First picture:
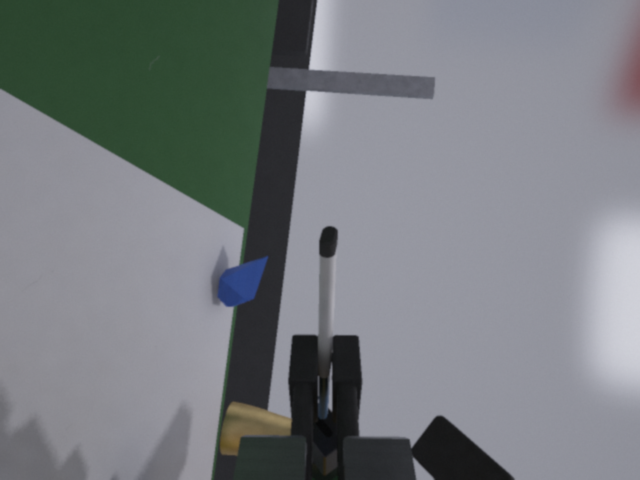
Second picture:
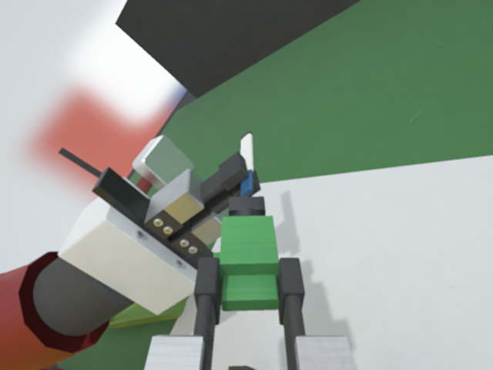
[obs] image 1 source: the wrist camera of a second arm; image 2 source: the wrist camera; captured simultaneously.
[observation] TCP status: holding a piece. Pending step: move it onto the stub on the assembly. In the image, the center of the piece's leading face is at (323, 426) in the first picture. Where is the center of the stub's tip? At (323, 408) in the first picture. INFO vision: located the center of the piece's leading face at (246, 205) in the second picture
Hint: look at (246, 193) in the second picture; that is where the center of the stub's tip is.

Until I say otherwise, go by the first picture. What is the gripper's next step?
Roll the piece 43.8 deg counterclockwise, as seen from its back end. Then push it straight on.
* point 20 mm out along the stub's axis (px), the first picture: (322, 444)
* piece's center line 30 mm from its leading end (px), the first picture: (322, 474)
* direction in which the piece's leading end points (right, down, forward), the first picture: [0.01, -0.86, -0.51]
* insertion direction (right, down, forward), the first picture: [0.01, -0.87, -0.48]
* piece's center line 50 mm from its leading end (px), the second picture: (249, 284)
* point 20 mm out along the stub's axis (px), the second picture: (247, 218)
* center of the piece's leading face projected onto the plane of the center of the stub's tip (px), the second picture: (246, 193)
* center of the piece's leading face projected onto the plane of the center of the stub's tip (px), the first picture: (323, 408)
